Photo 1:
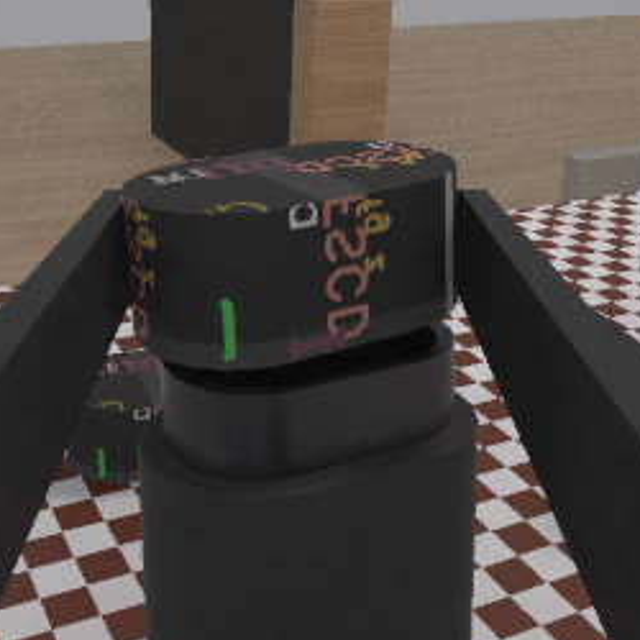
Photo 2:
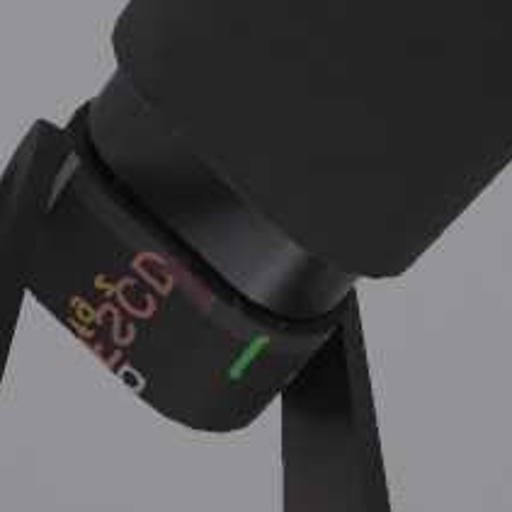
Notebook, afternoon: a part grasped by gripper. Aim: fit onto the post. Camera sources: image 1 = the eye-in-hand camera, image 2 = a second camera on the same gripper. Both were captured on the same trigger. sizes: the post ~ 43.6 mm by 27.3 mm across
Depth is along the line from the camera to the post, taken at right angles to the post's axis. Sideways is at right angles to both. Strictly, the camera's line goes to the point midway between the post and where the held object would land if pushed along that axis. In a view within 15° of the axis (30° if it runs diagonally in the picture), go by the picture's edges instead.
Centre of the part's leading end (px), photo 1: [298, 311]
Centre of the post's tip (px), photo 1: [310, 342]
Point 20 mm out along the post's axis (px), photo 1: [309, 209]
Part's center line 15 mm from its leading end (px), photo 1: [294, 213]
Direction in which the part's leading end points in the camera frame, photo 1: [0.04, 0.97, 0.24]
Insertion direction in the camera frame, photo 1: [0.01, 0.97, 0.23]
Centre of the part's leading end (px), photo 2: [215, 203]
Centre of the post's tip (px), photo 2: [219, 193]
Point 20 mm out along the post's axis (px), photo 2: [146, 284]
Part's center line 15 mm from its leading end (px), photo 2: [164, 272]
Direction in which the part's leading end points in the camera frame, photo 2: [0.54, -0.76, -0.37]
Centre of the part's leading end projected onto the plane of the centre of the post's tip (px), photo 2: [229, 185]
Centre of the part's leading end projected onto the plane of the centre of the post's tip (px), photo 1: [298, 335]
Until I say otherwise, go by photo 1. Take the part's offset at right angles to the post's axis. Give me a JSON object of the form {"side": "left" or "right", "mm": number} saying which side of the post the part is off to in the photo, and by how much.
{"side": "left", "mm": 1.7}
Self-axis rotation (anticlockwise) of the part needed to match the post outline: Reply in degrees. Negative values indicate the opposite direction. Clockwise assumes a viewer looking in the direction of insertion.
-1
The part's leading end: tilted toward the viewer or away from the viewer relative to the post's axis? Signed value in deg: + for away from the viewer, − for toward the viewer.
1
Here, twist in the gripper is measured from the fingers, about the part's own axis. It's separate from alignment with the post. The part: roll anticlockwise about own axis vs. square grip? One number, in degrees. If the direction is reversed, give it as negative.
29
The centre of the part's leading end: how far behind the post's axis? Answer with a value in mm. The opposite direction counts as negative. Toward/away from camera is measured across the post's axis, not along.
3.0
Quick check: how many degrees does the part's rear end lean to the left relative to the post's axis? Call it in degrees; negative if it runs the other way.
2
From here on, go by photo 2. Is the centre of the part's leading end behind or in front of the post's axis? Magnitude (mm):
3.4 mm behind
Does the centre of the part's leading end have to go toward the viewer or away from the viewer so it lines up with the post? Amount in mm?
3.4 mm toward
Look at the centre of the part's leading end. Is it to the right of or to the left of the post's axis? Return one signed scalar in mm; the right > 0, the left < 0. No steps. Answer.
0.4
